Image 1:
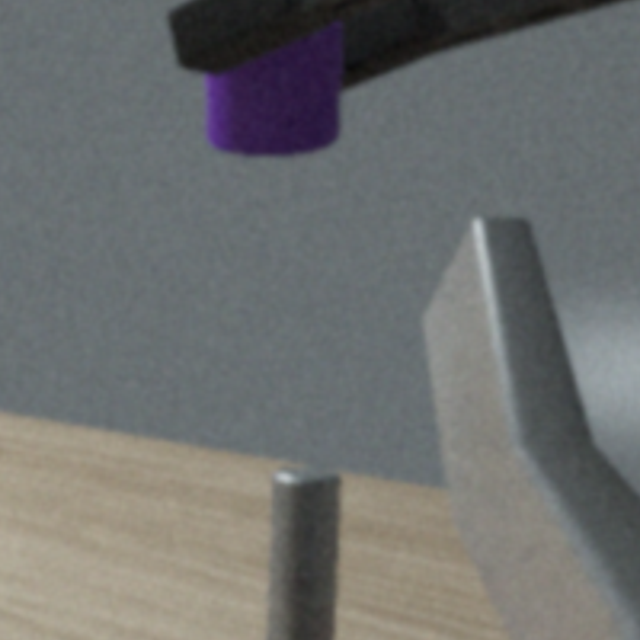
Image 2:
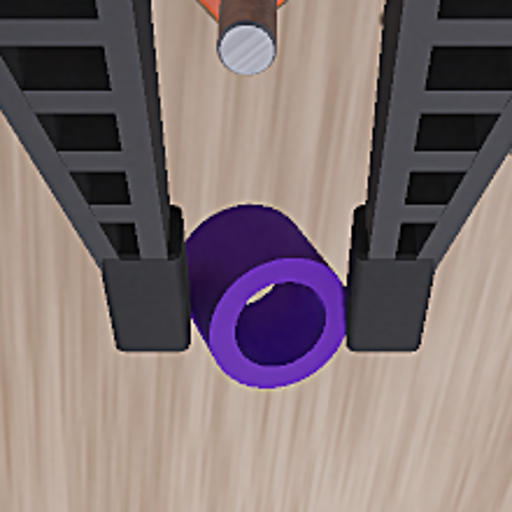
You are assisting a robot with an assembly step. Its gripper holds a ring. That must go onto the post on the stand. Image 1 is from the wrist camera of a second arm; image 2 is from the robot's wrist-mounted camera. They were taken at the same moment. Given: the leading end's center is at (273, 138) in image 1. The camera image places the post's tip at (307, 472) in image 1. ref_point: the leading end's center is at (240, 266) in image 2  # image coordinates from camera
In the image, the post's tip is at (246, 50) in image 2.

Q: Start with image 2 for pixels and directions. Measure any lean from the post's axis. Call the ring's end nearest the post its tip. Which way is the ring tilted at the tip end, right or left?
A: Left
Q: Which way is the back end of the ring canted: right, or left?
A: It's canted right.
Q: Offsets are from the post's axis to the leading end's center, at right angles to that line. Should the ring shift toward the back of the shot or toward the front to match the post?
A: Toward the front
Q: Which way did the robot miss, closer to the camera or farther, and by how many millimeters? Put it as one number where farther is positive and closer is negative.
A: +7.4 mm
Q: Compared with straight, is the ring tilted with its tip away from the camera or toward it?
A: It's tilted with its tip away from the camera.
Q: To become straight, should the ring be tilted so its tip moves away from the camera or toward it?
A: It should be tilted so its tip moves toward the camera.
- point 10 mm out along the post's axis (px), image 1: (310, 399)
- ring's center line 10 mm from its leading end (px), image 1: (273, 64)
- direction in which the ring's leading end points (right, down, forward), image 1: [0.06, 0.89, 0.45]
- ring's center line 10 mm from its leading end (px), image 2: (265, 302)
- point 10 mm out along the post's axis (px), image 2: (246, 82)
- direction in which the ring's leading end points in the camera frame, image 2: [-0.32, -0.50, 0.80]
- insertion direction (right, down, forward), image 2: [0.00, -0.66, 0.75]
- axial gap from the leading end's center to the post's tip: 4.51 cm
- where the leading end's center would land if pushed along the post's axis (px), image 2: (245, 93)
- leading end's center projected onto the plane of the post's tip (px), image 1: (261, 464)
